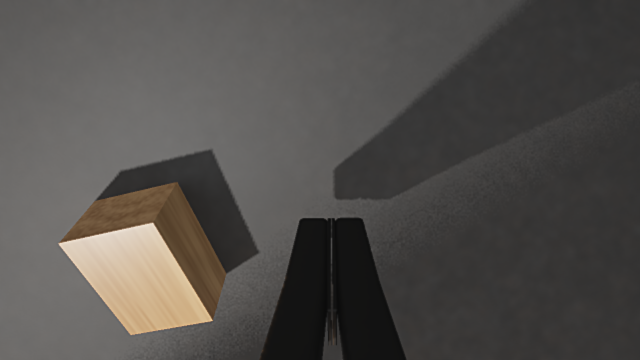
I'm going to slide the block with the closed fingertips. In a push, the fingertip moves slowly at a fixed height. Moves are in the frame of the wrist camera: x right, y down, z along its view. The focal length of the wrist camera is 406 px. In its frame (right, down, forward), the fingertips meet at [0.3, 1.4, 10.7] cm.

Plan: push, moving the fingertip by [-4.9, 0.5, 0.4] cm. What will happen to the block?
It slides, and turns counterclockwise by about 25° (seen from above).

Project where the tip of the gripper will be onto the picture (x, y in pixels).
[153, 250]

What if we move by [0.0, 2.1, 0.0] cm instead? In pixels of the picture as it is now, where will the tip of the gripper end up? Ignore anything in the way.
[331, 315]
